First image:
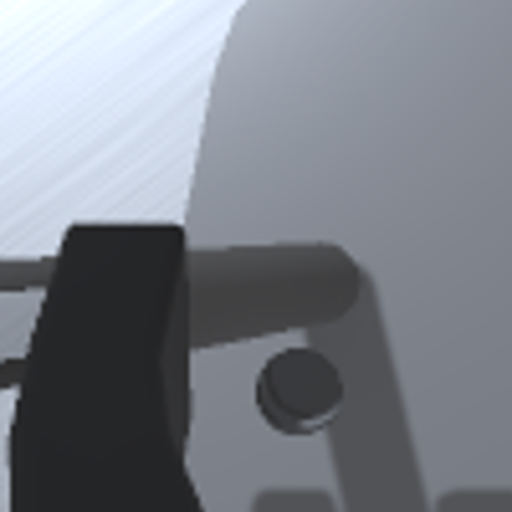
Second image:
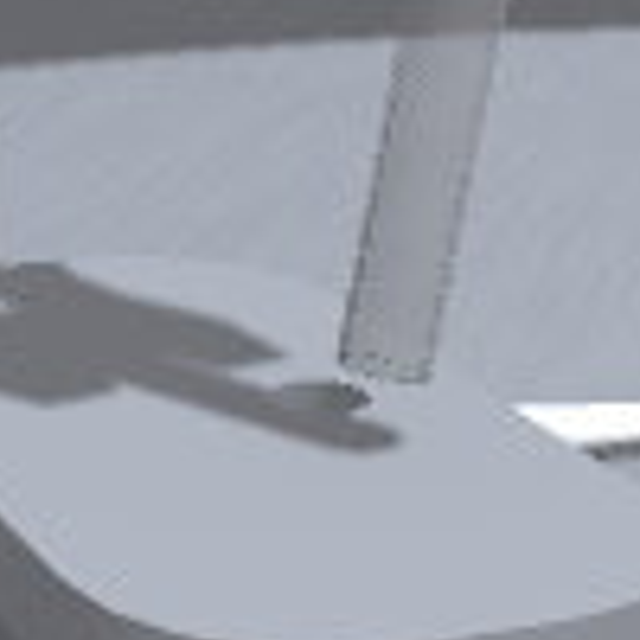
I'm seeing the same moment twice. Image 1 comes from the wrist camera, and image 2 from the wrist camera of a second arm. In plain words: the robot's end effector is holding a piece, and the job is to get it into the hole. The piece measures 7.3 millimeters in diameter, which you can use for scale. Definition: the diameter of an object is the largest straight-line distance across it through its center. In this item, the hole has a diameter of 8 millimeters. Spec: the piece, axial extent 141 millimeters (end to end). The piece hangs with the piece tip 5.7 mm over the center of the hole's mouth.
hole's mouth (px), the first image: [299, 391]
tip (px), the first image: [320, 282]
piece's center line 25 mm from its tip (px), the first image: [258, 290]
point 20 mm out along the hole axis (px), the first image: [287, 411]
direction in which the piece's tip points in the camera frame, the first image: [0.17, 0.13, 0.98]
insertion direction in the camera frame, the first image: [0.01, 0.12, 0.99]
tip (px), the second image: [383, 369]
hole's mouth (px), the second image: [320, 396]
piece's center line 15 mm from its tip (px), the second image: [422, 175]
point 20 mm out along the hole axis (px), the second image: [333, 150]
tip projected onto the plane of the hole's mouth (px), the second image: [379, 439]
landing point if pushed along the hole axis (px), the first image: [322, 280]
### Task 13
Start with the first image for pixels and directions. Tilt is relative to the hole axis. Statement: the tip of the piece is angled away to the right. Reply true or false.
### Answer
true
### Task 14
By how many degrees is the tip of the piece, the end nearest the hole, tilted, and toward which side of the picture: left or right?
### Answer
9° to the right
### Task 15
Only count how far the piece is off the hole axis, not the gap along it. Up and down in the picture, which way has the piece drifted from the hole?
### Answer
Up
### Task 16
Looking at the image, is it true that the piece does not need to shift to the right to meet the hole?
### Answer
Yes
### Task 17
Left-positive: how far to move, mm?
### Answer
2.2 mm
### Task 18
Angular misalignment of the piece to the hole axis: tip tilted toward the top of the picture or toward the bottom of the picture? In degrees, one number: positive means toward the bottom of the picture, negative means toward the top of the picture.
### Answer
1
